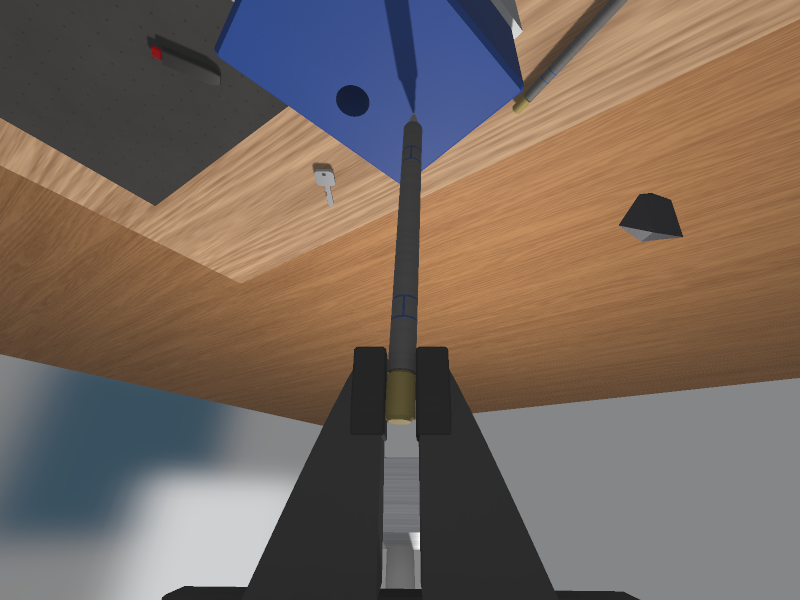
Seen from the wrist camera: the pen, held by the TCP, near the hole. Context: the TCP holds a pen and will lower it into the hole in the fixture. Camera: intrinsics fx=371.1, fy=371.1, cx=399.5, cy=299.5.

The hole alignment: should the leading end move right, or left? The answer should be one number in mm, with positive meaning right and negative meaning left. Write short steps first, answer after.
Leading end at (413, 113), hole at (352, 101)
Gap along the axis ≈ 0.2 mm
Pushed straight in, it lands at (413, 113)
Its miss has a component of 61.7 px right
Scale that way ≈ 2.23 px/mm
Offset = 61.7 / 2.23 = 27.7 mm
Answer: -27.7

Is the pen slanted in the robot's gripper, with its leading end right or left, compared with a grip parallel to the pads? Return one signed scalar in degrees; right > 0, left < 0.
2

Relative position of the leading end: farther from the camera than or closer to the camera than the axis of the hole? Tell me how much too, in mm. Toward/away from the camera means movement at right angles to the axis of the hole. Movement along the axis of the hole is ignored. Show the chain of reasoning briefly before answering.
Leading end at (413, 113), hole at (352, 101)
Gap along the axis ≈ 0.2 mm
Pushed straight in, it lands at (413, 113)
Its miss has a component of 5.0 px farther from the camera
Scale that way ≈ 2.06 px/mm
Offset = 5.0 / 2.06 = 2.4 mm
Answer: farther, 2.4 mm

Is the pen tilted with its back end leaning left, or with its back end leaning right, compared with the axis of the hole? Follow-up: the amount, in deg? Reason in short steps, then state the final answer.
Leading end at (413, 113)
50 mm back along its center line: (410, 192)
If it were straight, that would be at (412, 195)
The difference has a component of 3.3 px left
At about 2.56 px/mm, that's 3.3 / 2.56 = 1.3 mm
Its back end leans asin(1.3 / 50) = 1° that way, so its leading end points right
Answer: left, 1°

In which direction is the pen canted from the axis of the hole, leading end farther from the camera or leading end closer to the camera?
farther
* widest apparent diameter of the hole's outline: 35 px
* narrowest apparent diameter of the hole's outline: 30 px
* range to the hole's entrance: 18.8 cm
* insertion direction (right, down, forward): [0.02, -0.88, 0.48]
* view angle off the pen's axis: 33°
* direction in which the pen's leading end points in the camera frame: [0.05, -0.86, 0.51]
